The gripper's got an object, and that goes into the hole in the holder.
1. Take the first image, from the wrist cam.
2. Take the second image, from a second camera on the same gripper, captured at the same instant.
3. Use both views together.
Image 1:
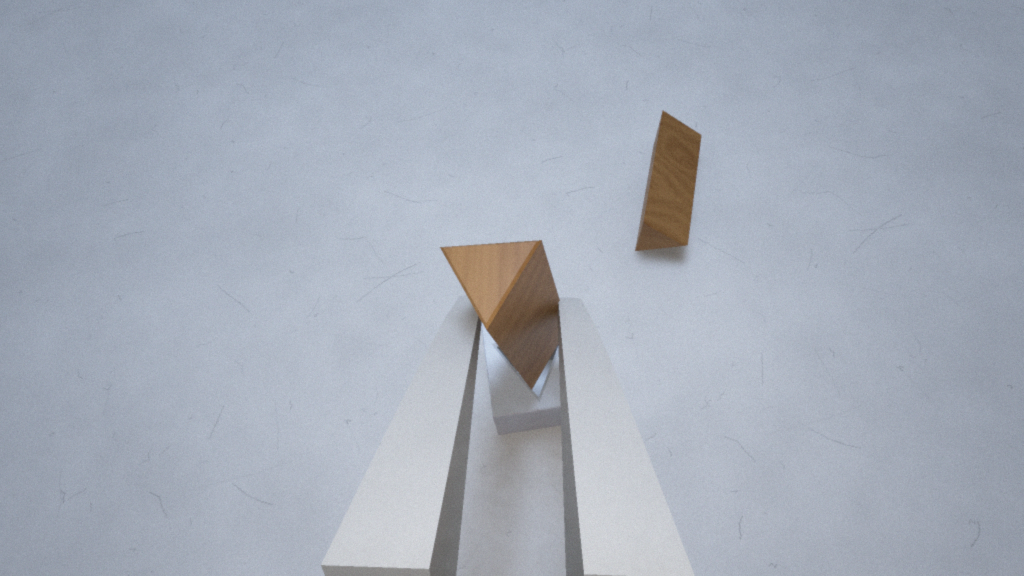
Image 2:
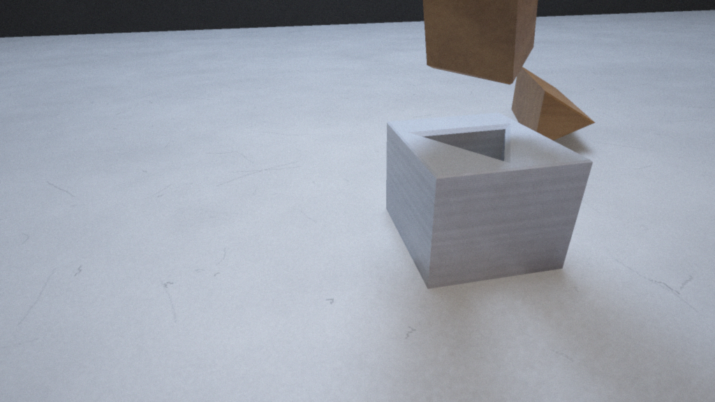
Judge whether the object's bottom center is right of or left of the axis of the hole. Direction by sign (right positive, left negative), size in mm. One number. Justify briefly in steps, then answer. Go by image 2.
Bottom at (489, 67), hole at (474, 137)
Gap along the axis ≈ 15.9 mm
Pushed straight in, it lands at (479, 141)
Its miss has a component of 5.4 px right
Scale that way ≈ 4.61 px/mm
Offset = 5.4 / 4.61 = 1.2 mm
Answer: +1.2
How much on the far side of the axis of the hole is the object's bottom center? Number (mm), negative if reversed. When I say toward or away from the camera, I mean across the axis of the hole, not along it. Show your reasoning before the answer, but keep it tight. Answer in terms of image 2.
Image 2: bottom at (489, 67), hole at (474, 137)
Image 1: bottom at (532, 348), hole at (532, 358)
Let g be the gap along the axis, d the offset away from image 2's camera, and s the offset to the right in image 2
s ≈ 1.2 mm
In image 2 it looks 14.3 mm out along the axis: 0.95 g + 0.32 d = 14.3
In image 1 it looks 3.0 mm out along the axis: 0.34 g + 0.87 d - 0.35 s = 3.0
Solving: g = 15.8 mm, d = -2.2 mm
Answer: -2.2
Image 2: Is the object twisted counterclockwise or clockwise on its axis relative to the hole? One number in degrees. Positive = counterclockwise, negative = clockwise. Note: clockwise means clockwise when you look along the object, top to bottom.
-10
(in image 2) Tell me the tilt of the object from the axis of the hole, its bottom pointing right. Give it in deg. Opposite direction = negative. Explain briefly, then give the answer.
Bottom at (489, 67)
10 mm back along its center line: (490, 13)
If it were straight, that would be at (496, 12)
The difference has a component of 5.5 px left
At about 5.54 px/mm, that's 5.5 / 5.54 = 1.0 mm
Its top leans asin(1.0 / 10) = 6° that way, so its bottom points right
Answer: +6
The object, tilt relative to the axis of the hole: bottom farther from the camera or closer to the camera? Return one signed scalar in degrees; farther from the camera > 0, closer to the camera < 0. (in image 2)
+8
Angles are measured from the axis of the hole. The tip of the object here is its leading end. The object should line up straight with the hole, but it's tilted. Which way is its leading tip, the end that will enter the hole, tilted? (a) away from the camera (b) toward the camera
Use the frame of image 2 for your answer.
a
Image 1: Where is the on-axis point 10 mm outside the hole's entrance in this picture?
(531, 348)
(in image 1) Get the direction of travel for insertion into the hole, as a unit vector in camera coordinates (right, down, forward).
[0.05, 0.46, 0.89]
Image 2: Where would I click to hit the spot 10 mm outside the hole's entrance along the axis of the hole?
(479, 93)
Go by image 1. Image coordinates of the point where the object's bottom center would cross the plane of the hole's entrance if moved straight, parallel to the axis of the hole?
(533, 365)
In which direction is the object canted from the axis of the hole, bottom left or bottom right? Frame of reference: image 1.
Right
